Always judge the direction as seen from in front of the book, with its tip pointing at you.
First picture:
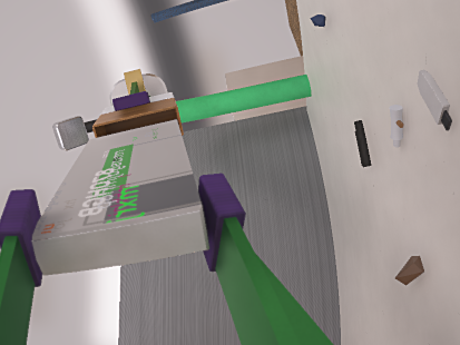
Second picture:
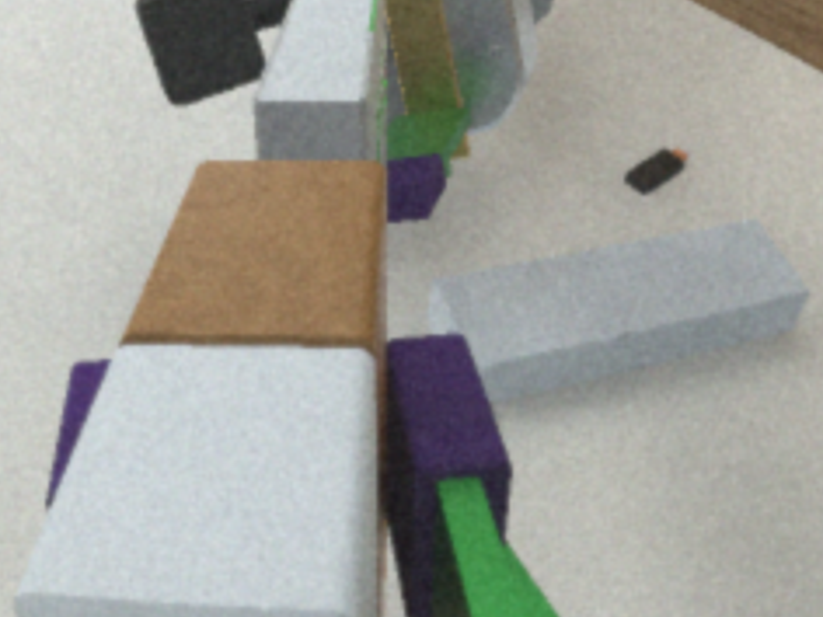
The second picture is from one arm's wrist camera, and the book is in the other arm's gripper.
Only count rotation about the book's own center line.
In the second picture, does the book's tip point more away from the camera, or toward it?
Toward

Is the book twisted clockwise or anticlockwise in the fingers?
Clockwise
